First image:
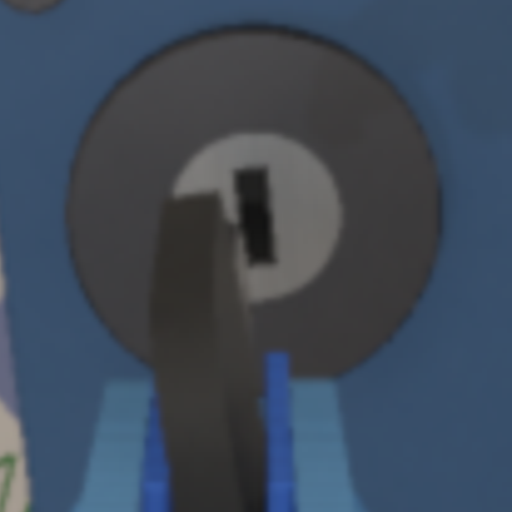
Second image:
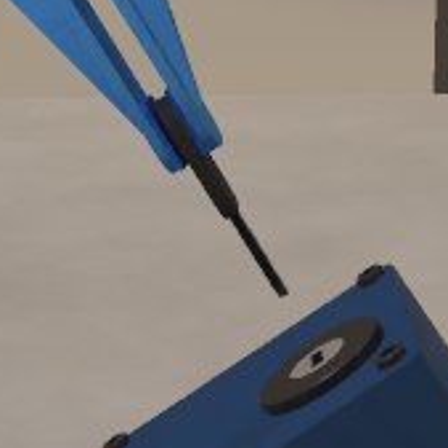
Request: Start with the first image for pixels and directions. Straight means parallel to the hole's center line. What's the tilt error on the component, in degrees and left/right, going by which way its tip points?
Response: 2° right
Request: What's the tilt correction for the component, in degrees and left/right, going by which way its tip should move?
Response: 2° left
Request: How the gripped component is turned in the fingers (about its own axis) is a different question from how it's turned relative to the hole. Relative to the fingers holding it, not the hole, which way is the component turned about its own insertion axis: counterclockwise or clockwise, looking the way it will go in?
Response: Counterclockwise
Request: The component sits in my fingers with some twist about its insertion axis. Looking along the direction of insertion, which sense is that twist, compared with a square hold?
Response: Counterclockwise
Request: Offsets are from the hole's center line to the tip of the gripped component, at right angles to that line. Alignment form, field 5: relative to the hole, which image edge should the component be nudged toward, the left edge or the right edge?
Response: Right edge
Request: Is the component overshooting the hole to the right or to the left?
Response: left
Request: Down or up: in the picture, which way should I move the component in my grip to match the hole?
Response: down
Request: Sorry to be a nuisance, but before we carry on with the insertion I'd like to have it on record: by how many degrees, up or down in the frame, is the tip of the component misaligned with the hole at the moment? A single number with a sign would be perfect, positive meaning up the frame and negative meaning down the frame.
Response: +4°
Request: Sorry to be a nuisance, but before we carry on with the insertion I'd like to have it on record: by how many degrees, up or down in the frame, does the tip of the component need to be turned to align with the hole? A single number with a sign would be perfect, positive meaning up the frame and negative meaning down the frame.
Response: -4°
